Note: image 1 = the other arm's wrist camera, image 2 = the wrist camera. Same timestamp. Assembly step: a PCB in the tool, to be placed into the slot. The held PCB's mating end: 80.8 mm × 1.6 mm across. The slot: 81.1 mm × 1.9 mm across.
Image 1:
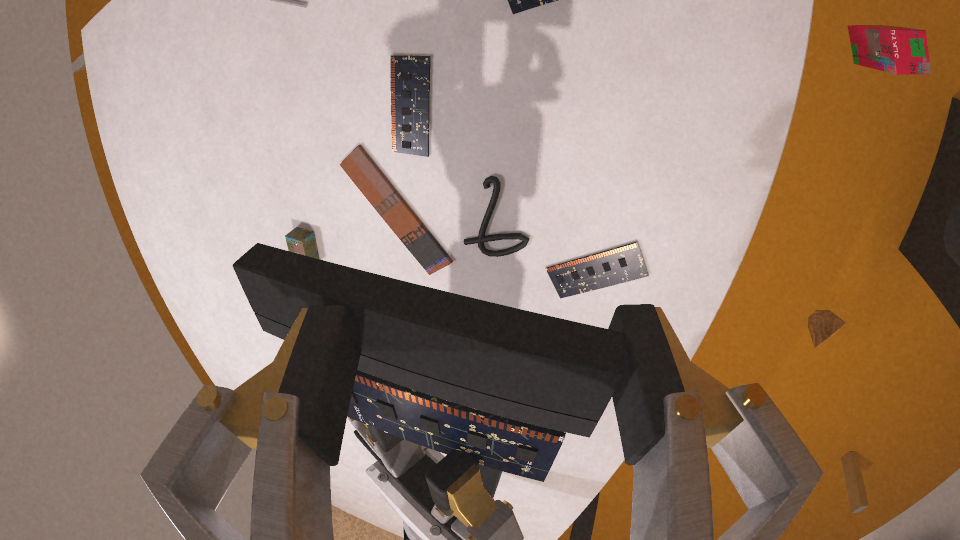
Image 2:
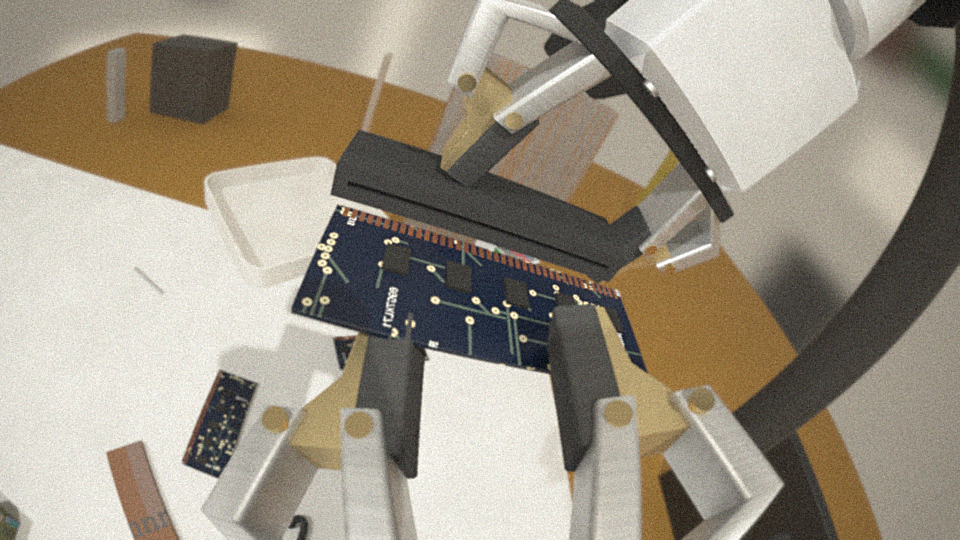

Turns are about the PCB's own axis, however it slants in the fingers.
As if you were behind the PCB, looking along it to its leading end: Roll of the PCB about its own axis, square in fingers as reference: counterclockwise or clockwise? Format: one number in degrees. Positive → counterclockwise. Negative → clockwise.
-25
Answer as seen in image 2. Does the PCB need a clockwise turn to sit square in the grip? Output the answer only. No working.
No
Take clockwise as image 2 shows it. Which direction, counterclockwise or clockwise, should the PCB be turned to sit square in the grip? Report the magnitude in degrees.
25° counterclockwise
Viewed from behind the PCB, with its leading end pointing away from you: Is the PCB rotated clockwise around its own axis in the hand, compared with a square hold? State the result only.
Yes
